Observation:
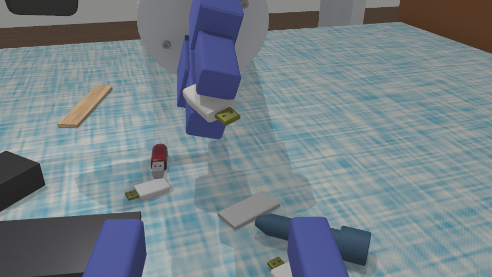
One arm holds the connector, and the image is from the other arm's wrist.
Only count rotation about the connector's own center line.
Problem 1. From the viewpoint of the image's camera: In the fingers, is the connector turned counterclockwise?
yes
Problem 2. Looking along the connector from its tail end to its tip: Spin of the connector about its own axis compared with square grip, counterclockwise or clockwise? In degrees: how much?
clockwise, 16.8°
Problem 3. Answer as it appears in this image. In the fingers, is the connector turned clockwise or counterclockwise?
counterclockwise
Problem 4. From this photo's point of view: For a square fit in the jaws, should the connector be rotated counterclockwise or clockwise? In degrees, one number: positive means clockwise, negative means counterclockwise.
+16.8
